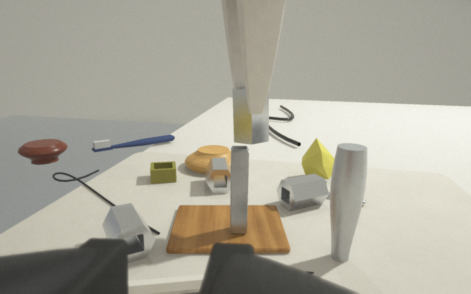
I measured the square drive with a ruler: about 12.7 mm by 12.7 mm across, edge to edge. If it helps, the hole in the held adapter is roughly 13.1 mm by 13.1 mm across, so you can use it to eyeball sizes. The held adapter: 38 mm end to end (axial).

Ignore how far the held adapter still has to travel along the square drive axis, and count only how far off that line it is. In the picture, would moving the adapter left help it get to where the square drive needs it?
Yes
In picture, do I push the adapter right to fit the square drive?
No
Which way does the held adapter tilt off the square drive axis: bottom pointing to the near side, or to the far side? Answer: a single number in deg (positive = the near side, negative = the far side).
0
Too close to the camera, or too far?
Too far.
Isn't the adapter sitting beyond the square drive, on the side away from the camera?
Yes
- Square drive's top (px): [239, 147]
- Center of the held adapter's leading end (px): [250, 139]
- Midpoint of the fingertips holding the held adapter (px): [249, 110]
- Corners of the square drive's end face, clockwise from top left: [232, 145], [246, 145], [247, 149], [232, 149]
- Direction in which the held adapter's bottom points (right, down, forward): [0.03, 0.96, 0.27]
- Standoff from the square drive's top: 3 mm
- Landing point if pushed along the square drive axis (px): [250, 143]
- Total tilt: 2°
